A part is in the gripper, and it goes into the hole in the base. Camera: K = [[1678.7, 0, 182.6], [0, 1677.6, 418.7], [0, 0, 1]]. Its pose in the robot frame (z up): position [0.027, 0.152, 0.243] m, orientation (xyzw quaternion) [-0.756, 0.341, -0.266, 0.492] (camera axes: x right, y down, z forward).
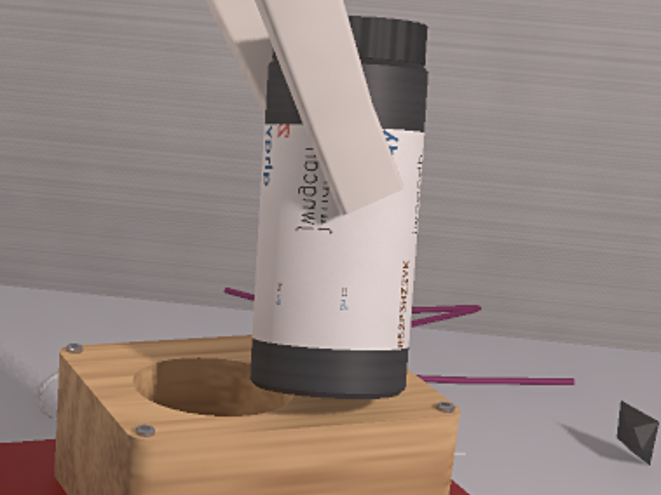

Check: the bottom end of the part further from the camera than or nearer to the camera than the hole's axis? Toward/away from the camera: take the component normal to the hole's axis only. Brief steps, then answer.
Leading end at (326, 389), hole at (213, 385)
Gap along the axis ≈ 6.8 mm
Pushed straight in, it lands at (324, 408)
Its miss has a component of 12.7 px nearer to the camera
Scale that way ≈ 1.1 px/mm
Offset = 12.7 / 1.1 = 11.5 mm
Answer: Nearer
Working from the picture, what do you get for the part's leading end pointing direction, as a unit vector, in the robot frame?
[-0.18, -0.16, -0.97]
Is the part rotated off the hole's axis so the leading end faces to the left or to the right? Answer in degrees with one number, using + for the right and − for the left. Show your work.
Leading end at (326, 389)
50 mm back along its center line: (337, 232)
If it were straight, that would be at (342, 238)
The difference has a component of 4.9 px to the left
At about 3.2 px/mm, that's 4.9 / 3.2 = 1.5 mm
Its tail end leans asin(1.5 / 50) = 2° that way, so its leading end points to the right
Answer: 2
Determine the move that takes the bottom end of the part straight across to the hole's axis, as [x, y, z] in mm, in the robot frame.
[-11.1, 36.9, 0.0]
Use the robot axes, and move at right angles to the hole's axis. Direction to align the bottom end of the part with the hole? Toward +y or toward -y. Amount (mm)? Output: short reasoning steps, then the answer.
Move to the right ≈ -36.8 mm, along [0.56, -0.83, 0.00]
Move further from the camera ≈ 11.6 mm, along [0.83, 0.56, 0.00]
y: -36.8 × -0.83 + 11.6 × 0.56 = 37.0 mm
Answer: +y, 37.0 mm
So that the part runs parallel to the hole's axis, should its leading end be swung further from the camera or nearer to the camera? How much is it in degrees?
Further, 14°
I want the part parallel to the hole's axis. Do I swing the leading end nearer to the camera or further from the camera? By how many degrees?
Further, 14°
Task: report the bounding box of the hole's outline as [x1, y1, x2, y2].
[132, 357, 294, 416]
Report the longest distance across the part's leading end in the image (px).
143 px
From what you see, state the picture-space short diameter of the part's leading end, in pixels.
17 px
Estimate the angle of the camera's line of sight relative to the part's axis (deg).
83°
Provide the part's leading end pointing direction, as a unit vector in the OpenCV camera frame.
[-0.05, 0.99, 0.14]
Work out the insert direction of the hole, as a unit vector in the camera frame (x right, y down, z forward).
[-0.07, 0.93, 0.37]
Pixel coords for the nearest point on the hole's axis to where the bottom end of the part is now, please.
(215, 366)
